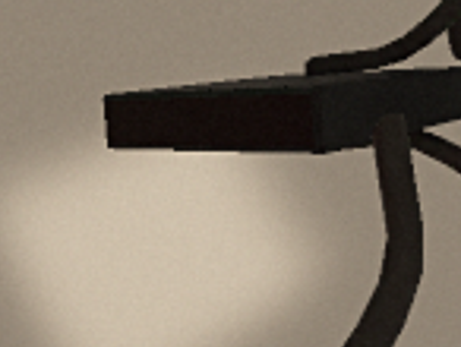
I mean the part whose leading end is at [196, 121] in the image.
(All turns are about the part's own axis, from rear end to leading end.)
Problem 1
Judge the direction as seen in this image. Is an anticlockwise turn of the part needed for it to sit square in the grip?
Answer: Yes
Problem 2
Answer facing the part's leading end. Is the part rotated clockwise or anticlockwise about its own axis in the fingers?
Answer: Clockwise
